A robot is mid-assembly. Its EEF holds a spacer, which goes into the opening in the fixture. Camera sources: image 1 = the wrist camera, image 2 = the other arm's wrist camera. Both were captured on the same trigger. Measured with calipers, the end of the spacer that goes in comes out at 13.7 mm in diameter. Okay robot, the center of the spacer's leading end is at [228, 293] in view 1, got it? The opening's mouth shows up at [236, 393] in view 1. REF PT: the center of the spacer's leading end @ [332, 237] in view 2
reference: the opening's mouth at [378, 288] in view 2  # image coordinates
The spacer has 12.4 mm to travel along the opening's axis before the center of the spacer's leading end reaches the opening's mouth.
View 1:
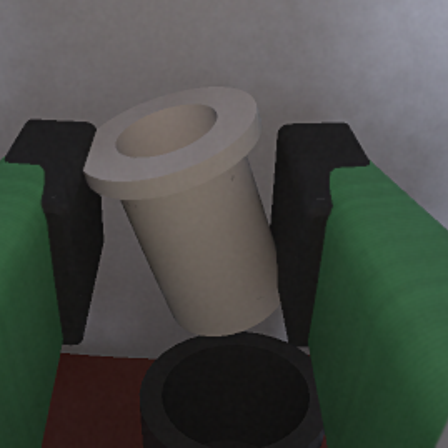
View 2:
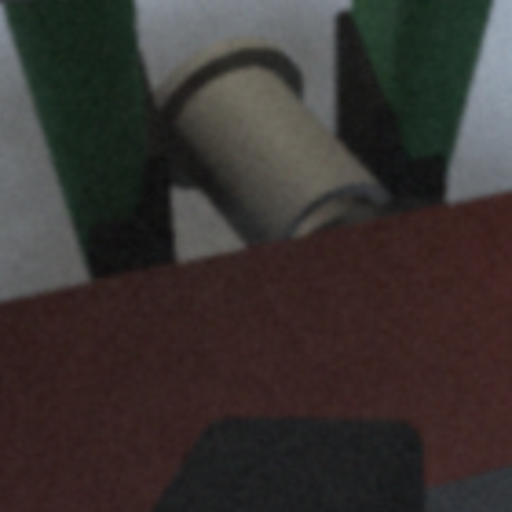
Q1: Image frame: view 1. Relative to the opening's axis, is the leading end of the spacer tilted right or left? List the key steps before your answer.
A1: Leading end at [228, 293]
20 mm back along its center line: [174, 153]
If it were straight, that would be at [235, 145]
The difference has a component of 60.7 px left
At about 10.01 px/mm, that's 60.7 / 10.01 = 6.1 mm
Its back end leans asin(6.1 / 20) = 18° that way, so its leading end points right
=> Right

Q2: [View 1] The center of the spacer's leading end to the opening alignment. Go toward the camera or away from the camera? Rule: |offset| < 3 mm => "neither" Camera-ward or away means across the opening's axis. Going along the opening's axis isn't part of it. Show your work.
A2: View 1: leading end at [228, 293], opening at [236, 393]
View 2: leading end at [332, 237], opening at [378, 288]
Let g be the gap along the axis, d the offset away from view 1's camera, and s the offset to the right in view 1
s ≈ -1.8 mm
In view 1 it looks 11.9 mm out along the axis: 0.62 g + 0.78 d + 0.01 s = 11.9
In view 2 it looks 6.3 mm out along the axis: 0.77 g - 0.63 d - 0.08 s = 6.3
Solving: g = 12.4 mm, d = 5.4 mm
=> Toward
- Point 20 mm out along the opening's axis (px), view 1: [246, 275]
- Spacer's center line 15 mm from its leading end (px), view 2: [256, 151]
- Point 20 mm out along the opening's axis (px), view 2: [326, 144]
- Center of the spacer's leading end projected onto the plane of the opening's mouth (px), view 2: [365, 330]
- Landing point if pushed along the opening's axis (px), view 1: [223, 362]

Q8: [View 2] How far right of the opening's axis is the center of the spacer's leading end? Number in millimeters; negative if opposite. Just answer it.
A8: -2.4

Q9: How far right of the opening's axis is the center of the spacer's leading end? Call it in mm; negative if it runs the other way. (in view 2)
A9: -2.4

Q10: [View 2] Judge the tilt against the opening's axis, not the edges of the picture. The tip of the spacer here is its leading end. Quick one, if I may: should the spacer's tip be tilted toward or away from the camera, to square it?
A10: Toward

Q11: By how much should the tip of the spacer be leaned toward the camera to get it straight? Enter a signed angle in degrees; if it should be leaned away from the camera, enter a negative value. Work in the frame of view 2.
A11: 4°
